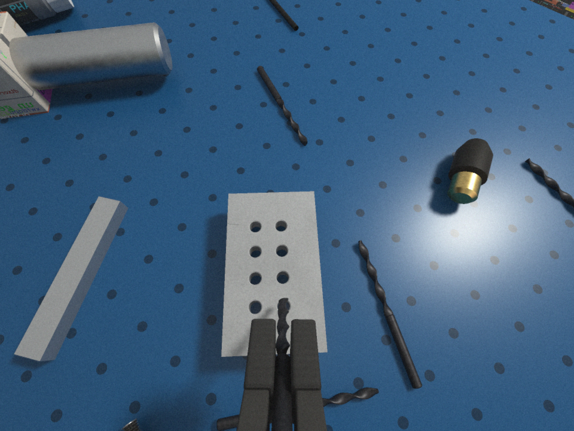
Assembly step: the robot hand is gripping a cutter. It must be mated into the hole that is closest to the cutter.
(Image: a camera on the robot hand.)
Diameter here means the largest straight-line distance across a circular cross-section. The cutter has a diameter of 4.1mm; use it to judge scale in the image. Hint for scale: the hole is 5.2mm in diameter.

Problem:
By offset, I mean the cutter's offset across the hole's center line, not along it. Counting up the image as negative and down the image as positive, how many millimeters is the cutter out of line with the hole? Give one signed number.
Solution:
-1.5 mm
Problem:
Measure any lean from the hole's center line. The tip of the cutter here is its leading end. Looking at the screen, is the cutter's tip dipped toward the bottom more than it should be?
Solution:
No
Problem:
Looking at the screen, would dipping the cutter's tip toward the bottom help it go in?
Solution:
Yes
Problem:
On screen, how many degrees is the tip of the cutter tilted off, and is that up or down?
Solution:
31°, up
